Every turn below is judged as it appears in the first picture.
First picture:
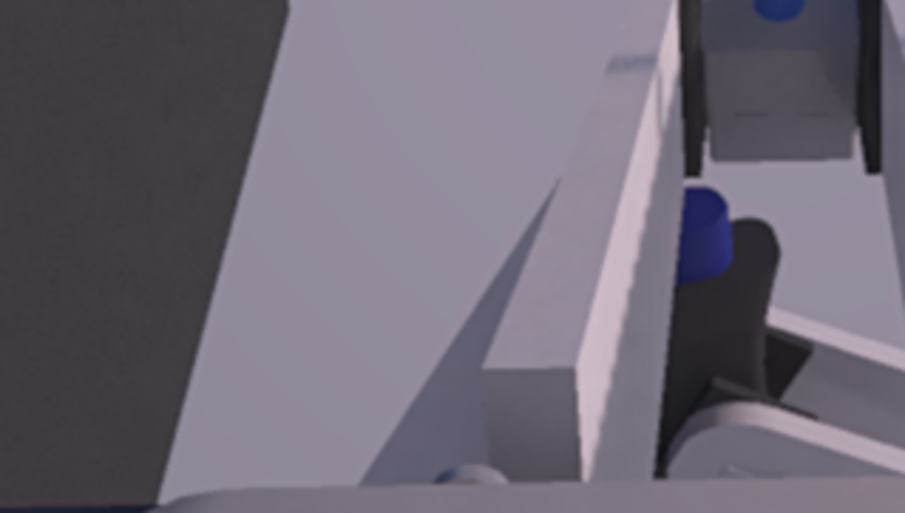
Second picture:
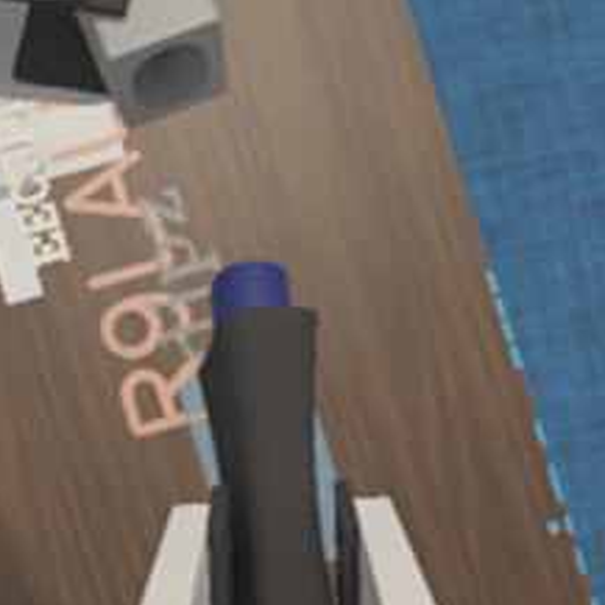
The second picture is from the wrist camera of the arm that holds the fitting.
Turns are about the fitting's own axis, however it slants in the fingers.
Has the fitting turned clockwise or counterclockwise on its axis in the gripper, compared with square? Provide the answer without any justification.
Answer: counterclockwise
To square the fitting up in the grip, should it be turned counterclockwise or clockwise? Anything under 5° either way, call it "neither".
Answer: clockwise
